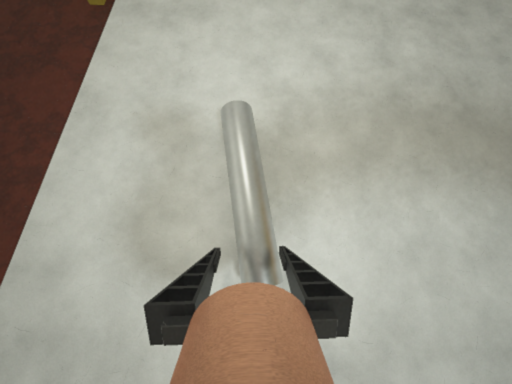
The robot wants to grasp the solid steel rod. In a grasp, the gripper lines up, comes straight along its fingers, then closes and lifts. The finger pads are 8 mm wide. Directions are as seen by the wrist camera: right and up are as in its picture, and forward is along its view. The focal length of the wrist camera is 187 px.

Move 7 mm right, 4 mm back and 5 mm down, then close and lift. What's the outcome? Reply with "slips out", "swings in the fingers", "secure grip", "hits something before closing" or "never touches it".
never touches it
